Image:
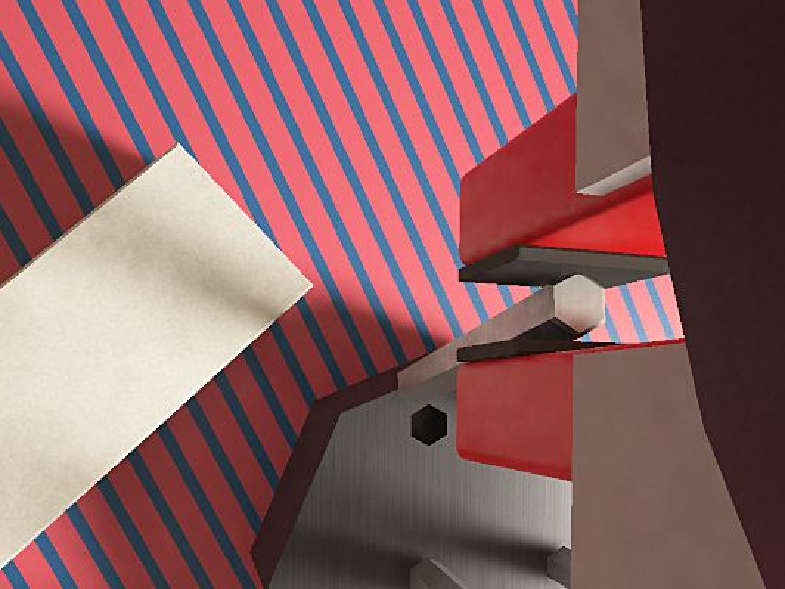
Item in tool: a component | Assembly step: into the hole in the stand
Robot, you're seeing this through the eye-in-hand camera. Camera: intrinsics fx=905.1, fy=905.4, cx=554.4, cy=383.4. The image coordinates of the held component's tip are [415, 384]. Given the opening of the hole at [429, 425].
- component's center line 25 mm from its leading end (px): [448, 367]
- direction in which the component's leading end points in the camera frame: [-0.38, 0.12, 0.92]
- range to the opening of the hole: 20.1 cm
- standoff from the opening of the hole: 7 mm
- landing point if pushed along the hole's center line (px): [407, 382]

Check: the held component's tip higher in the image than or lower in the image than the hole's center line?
higher

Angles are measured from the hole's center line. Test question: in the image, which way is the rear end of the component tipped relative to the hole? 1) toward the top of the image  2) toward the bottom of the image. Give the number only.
1

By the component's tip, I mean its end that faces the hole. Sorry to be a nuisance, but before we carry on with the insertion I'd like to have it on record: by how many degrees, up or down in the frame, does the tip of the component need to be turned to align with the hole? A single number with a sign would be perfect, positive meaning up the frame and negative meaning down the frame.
+9°

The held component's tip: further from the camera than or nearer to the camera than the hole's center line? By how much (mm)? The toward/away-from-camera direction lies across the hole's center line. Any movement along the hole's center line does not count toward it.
7 mm nearer

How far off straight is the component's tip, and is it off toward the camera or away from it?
3°, away from the camera

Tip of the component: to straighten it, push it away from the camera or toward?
Toward
